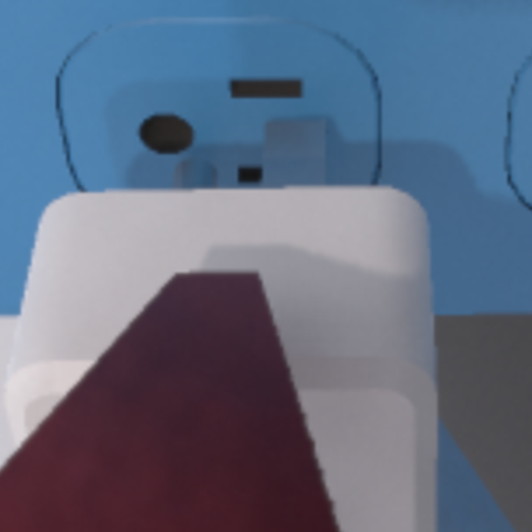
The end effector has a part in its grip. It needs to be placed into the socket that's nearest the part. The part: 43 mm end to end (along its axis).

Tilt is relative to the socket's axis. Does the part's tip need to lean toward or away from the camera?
It needs to lean toward the camera.
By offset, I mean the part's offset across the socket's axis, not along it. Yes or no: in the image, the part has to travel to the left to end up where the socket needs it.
Yes
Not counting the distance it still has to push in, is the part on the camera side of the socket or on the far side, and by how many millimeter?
On the far side, 2.9 mm.
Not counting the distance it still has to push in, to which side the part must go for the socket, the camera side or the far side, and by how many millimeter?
To the camera side, 2.9 mm.
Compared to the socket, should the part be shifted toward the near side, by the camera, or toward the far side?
Toward the near side, 2.9 mm.
